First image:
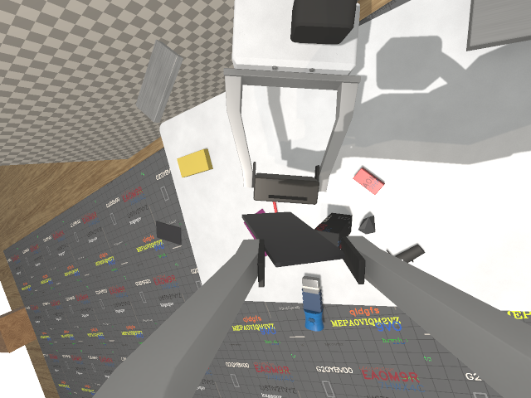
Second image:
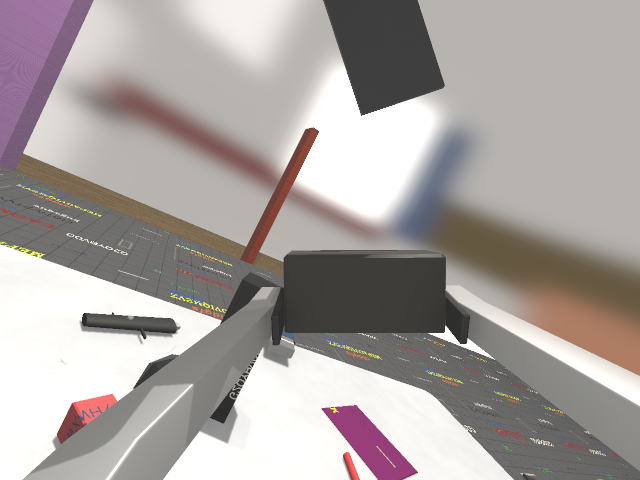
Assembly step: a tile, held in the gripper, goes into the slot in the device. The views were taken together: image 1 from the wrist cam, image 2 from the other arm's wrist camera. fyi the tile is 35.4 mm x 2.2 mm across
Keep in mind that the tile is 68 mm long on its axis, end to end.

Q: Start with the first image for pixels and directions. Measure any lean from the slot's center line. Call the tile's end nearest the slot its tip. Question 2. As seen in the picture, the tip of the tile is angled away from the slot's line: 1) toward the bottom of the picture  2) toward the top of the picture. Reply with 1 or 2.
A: 2
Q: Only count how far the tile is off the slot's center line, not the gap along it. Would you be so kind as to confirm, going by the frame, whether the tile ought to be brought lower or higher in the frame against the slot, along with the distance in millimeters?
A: Lower, 2.1 mm
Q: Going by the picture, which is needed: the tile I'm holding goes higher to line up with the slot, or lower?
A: lower
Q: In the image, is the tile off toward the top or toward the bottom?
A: Top
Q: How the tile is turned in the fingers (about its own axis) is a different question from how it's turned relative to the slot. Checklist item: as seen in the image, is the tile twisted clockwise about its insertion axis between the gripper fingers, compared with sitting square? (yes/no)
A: Yes
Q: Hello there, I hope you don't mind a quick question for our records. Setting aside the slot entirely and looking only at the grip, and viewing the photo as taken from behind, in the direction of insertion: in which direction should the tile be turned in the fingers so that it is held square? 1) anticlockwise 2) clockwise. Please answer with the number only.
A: 1
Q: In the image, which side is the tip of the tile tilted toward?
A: Left
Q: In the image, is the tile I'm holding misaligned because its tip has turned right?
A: No
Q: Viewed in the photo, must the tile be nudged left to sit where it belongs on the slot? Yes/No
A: No
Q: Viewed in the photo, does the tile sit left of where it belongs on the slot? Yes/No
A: Yes
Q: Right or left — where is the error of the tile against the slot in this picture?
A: Left
